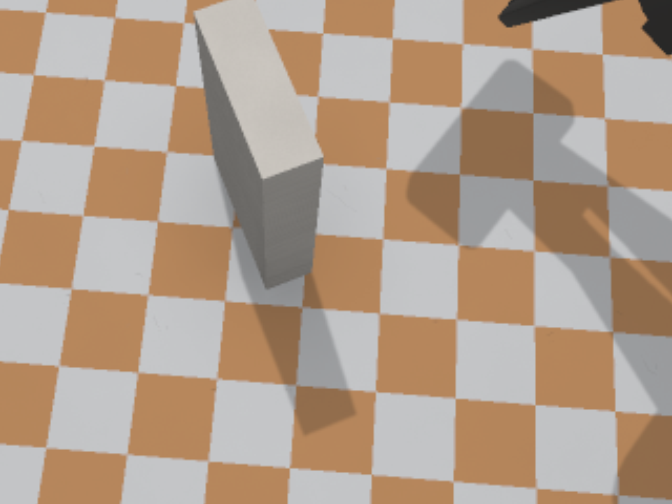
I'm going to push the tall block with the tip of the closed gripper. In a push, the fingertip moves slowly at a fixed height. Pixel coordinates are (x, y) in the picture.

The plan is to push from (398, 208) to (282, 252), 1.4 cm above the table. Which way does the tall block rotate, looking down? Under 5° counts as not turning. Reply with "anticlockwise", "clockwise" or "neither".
clockwise

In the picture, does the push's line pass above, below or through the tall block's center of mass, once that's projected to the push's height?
Below it

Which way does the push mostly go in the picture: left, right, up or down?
left
